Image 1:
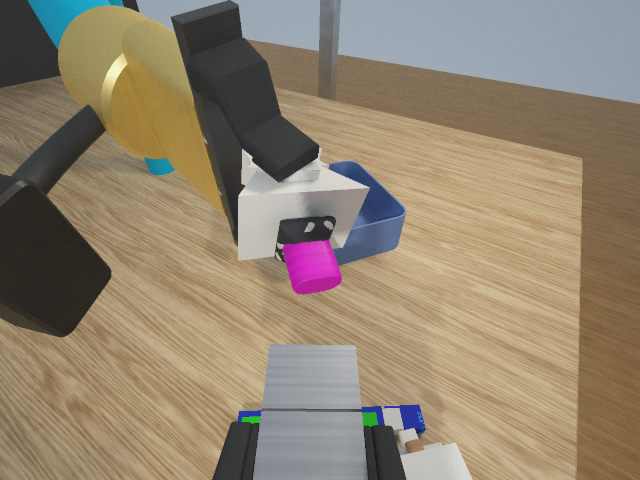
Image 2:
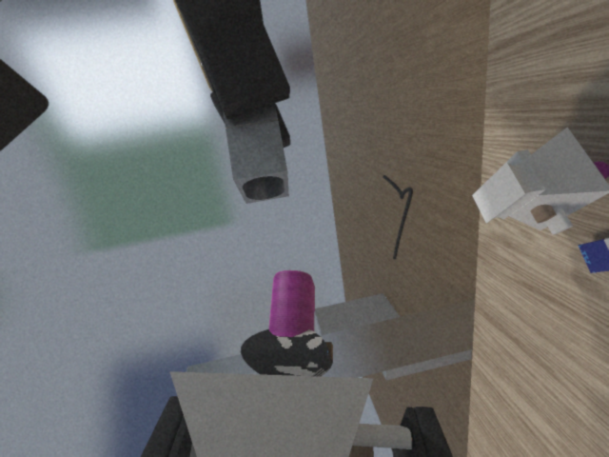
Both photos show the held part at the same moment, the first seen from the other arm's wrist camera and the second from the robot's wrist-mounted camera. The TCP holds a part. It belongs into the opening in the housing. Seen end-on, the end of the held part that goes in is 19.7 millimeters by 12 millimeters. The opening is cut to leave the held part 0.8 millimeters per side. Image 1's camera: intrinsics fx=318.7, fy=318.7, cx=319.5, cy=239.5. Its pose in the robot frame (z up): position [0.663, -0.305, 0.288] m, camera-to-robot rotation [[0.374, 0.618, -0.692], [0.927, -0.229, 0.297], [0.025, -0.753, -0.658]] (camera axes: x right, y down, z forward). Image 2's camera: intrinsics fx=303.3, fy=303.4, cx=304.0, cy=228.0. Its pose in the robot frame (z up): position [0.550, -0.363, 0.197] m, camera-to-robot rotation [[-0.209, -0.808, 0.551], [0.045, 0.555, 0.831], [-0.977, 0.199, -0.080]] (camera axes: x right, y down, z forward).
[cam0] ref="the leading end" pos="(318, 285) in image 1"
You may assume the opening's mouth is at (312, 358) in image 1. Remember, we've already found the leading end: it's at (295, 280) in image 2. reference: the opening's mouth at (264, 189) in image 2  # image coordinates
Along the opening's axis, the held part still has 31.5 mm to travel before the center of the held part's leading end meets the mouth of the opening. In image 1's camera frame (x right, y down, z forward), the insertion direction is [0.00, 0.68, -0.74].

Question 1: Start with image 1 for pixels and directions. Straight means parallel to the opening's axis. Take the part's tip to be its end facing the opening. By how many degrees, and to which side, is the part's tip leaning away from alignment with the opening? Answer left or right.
16 degrees, right

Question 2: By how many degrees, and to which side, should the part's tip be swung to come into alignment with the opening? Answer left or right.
16 degrees, left

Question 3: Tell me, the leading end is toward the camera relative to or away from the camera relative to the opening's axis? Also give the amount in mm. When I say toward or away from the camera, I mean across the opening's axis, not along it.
4.6 mm away

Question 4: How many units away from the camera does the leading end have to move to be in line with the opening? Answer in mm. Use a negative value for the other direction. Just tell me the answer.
-4.6

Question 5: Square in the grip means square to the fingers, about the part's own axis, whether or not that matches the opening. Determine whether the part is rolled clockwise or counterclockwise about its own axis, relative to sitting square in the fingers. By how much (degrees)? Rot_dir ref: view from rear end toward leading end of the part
8 deg counterclockwise

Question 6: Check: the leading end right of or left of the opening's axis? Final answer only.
Right

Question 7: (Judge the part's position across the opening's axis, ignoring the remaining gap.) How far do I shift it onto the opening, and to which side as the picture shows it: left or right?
1.8 mm to the left

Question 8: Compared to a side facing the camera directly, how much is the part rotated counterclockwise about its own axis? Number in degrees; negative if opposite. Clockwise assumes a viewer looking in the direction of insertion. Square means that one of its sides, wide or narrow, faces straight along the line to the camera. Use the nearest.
+19

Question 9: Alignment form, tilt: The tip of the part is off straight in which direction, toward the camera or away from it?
The tip is off straight by 14° away from the camera.

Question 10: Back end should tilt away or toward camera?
away

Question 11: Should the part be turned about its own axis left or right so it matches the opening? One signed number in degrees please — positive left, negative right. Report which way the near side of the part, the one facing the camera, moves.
+8

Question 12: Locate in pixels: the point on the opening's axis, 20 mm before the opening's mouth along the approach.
(313, 303)

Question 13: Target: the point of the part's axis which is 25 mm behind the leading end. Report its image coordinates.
(302, 233)

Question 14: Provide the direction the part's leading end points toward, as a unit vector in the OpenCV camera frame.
[0.28, 0.80, -0.53]

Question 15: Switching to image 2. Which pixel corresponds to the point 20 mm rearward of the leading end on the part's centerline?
(291, 347)

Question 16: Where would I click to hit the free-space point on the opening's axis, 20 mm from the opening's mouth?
(274, 247)

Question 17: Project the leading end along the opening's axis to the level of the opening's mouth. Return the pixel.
(278, 188)

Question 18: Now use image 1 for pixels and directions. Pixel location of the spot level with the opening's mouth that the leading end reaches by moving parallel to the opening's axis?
(318, 366)

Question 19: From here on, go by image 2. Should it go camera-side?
Yes.

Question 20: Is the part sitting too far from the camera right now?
Yes
